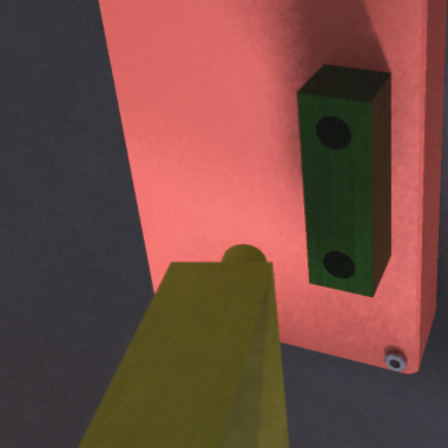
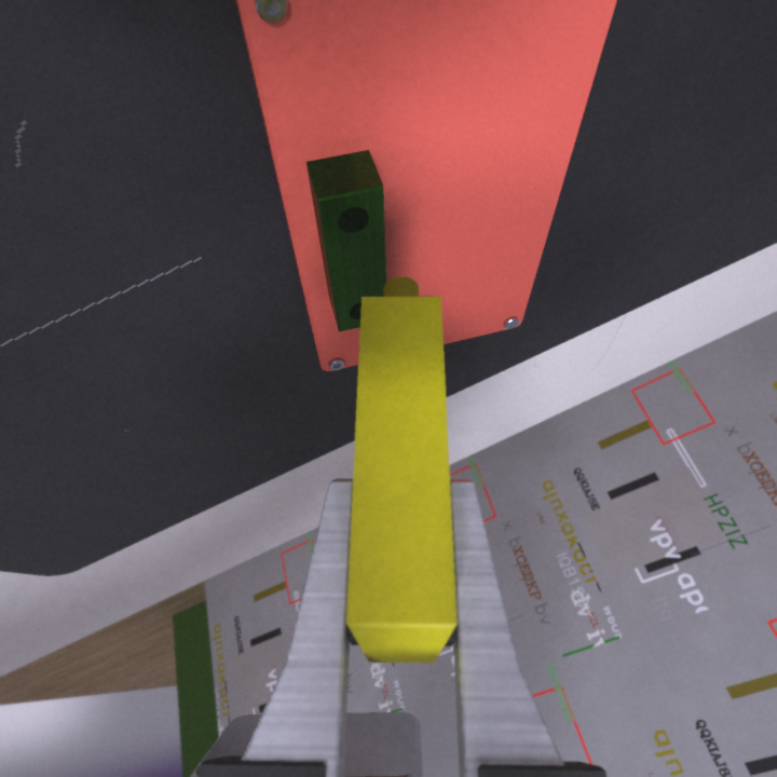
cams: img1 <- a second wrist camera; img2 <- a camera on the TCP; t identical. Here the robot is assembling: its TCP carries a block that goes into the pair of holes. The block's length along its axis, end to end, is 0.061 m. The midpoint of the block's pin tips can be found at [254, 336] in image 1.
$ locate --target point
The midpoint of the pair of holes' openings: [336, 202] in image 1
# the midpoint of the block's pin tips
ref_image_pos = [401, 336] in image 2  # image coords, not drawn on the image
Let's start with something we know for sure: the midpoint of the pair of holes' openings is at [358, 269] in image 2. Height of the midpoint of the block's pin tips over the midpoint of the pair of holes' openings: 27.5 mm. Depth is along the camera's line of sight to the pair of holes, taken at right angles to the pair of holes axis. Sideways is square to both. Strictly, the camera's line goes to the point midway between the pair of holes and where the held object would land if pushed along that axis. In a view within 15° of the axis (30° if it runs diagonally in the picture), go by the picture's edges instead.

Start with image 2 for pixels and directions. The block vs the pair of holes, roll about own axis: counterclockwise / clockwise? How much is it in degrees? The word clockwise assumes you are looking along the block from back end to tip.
0°
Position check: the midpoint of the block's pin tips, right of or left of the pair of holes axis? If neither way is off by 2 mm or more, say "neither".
right
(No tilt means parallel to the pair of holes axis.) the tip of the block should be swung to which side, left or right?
left
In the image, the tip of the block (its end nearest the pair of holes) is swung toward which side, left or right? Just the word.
right
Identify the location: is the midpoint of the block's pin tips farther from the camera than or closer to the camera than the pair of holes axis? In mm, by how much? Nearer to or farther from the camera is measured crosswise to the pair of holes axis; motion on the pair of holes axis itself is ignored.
6 mm closer
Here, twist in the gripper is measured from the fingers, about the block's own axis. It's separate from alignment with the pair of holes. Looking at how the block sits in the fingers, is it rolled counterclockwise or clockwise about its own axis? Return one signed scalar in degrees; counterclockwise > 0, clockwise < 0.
0
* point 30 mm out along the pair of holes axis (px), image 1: [261, 323]
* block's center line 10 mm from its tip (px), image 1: [238, 393]
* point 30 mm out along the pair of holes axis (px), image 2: [390, 365]
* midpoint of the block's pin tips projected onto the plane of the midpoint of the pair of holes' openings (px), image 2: [370, 247]
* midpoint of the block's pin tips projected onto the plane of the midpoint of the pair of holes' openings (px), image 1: [322, 225]
